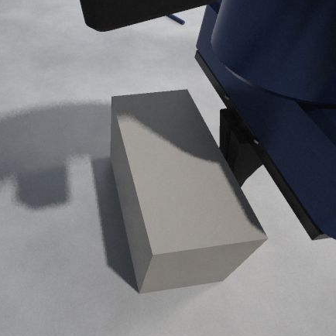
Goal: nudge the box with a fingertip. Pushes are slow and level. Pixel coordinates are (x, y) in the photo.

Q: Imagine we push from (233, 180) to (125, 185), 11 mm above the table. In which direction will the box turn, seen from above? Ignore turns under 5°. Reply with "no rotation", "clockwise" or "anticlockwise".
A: anticlockwise
